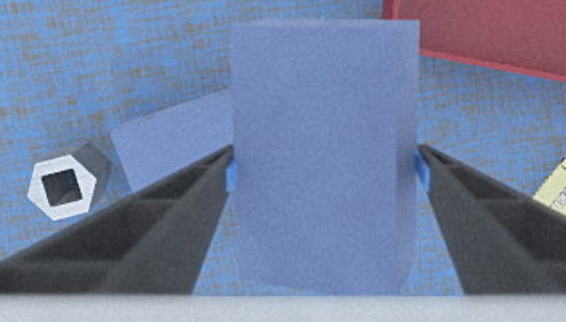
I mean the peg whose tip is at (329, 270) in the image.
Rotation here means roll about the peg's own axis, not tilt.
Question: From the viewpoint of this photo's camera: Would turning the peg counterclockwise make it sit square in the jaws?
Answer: yes
